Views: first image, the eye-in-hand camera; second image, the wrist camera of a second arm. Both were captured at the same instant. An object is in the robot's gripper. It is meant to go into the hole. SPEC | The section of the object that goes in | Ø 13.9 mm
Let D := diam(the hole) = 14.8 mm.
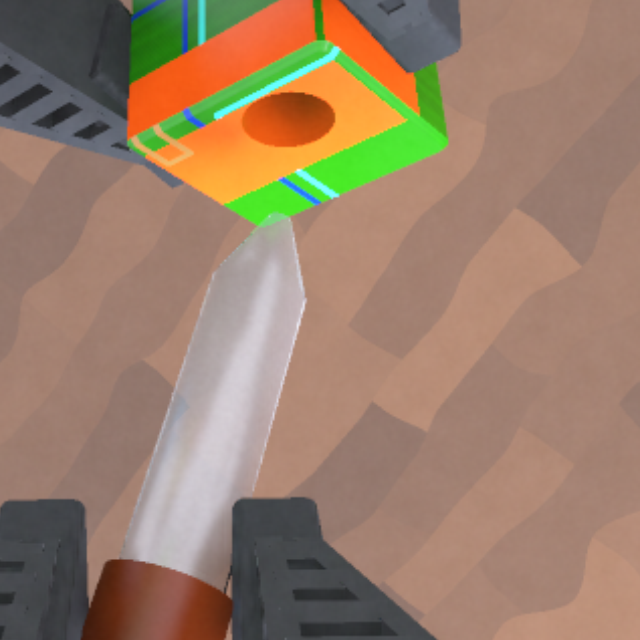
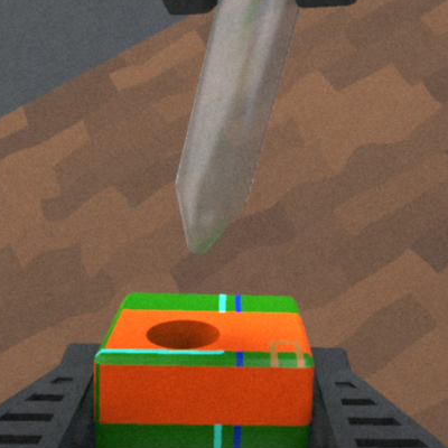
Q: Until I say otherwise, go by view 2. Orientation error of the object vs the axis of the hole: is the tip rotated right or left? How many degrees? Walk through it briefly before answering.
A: Tip at (196, 249)
30 mm back along its center line: (233, 104)
If it were straight, that would be at (200, 95)
The difference has a component of 31.8 px right
At about 5.42 px/mm, that's 31.8 / 5.42 = 5.9 mm
Its tail end leans asin(5.9 / 30) = 11° that way, so its tip points left
=> Left, 11°
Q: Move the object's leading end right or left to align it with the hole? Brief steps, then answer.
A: Tip at (196, 249), hole at (183, 333)
Gap along the axis ≈ 17.5 mm
Pushed straight in, it lands at (194, 335)
Its miss has a component of 11.3 px right
Scale that way ≈ 5.04 px/mm
Offset = 11.3 / 5.04 = 2.2 mm
=> Left
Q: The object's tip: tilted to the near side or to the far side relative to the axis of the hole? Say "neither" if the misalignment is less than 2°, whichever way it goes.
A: Far side
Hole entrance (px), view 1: (288, 120)
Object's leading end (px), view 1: (279, 219)
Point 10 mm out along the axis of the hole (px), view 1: (291, 173)
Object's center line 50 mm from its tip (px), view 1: (181, 543)
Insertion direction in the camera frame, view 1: [-0.02, -0.84, 0.55]
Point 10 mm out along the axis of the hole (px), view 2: (184, 285)
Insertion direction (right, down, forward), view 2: [-0.04, 0.99, 0.13]
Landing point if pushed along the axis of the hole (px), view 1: (274, 124)
